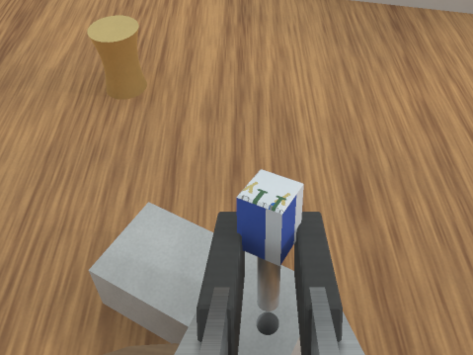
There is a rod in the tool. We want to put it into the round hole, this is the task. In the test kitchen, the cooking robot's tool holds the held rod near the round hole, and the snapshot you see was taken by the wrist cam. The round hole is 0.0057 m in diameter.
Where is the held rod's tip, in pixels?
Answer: (268,301)

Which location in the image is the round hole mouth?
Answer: (267,323)

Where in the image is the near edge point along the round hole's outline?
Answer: (267,335)

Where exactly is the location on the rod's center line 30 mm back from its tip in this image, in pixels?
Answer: (270,207)

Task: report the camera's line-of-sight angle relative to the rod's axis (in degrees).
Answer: 37.7 degrees

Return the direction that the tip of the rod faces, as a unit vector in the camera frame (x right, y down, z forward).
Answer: [-0.02, 0.87, 0.49]

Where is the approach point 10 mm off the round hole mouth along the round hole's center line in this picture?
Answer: (267,303)

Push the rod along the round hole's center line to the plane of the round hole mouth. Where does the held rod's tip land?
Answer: (268,312)

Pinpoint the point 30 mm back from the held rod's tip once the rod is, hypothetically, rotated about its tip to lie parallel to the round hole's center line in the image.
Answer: (269,228)

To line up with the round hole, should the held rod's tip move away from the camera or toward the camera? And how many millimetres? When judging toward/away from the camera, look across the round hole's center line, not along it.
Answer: toward, 3 mm

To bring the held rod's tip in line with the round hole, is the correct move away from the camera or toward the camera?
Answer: toward

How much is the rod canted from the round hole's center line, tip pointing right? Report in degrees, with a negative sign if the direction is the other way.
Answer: -0.4

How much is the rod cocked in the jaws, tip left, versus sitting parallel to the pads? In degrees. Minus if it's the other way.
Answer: 1.0

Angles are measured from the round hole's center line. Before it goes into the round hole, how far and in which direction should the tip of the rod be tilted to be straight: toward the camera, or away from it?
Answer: 10.8° away from the camera

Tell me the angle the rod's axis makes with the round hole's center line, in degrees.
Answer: 10.8 degrees
